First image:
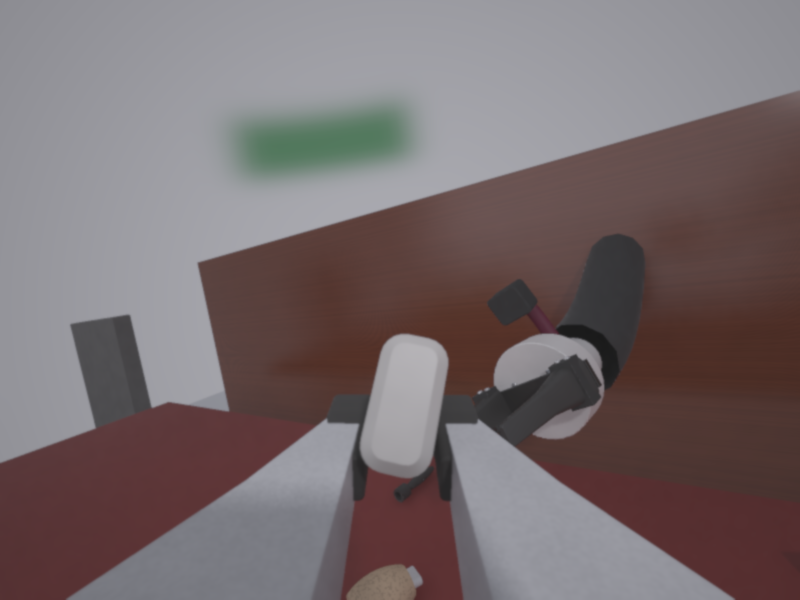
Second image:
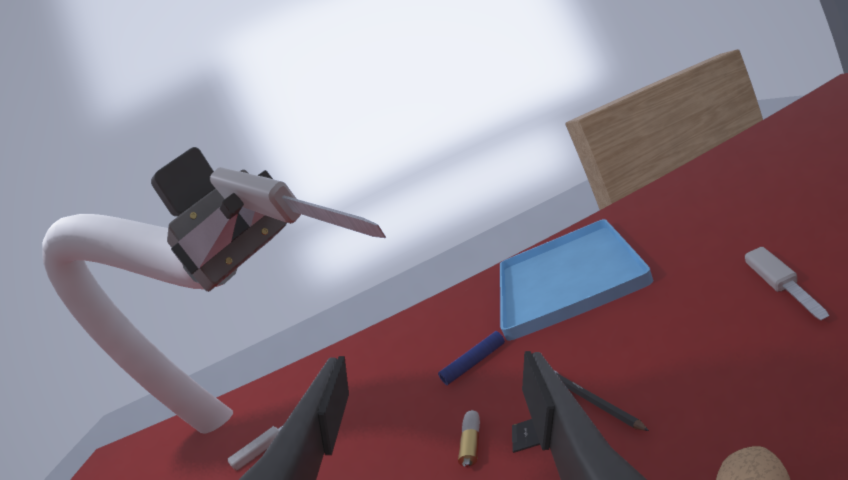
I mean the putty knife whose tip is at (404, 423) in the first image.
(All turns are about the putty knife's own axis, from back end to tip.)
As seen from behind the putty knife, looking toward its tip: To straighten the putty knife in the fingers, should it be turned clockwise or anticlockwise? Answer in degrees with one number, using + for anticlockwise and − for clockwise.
12
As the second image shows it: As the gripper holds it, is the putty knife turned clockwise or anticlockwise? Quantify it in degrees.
anticlockwise, 12°
